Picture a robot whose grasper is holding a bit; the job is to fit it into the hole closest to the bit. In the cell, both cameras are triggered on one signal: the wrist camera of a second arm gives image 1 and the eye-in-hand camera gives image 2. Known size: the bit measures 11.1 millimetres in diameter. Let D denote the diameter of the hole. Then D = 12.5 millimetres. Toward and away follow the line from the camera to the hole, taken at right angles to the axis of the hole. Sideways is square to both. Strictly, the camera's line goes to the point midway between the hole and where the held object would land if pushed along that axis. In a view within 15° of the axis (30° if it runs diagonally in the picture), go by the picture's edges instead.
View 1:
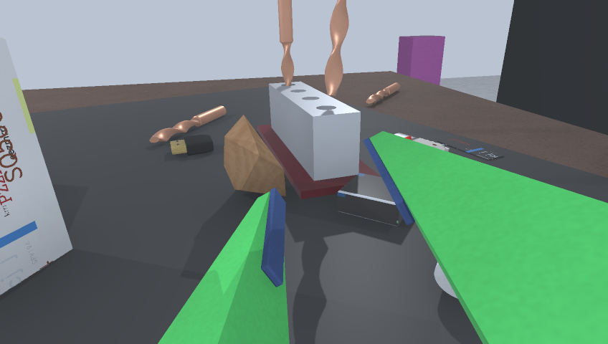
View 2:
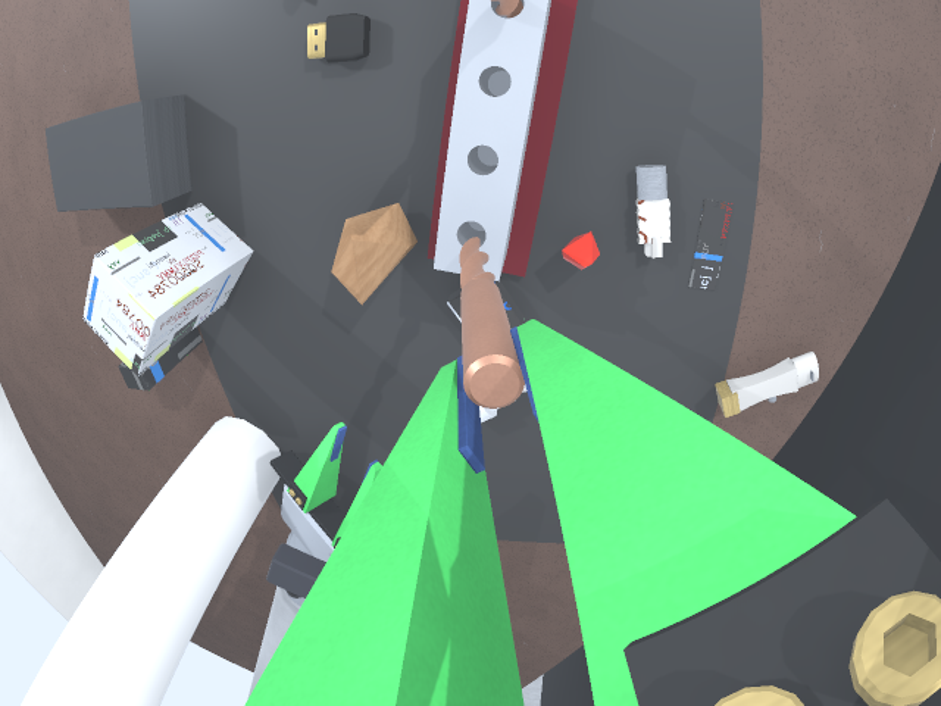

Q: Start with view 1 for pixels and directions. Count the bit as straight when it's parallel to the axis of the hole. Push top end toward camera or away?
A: toward

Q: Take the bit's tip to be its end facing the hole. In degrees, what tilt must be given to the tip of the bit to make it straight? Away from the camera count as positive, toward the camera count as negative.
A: +11°

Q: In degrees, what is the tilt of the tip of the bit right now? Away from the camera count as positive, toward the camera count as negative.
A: -11°

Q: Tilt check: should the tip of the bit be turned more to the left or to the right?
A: right

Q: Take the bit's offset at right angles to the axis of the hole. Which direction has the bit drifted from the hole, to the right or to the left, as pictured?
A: It has drifted to the right.

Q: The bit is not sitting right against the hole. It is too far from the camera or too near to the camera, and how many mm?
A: Too near to the camera, by 2.2 mm.
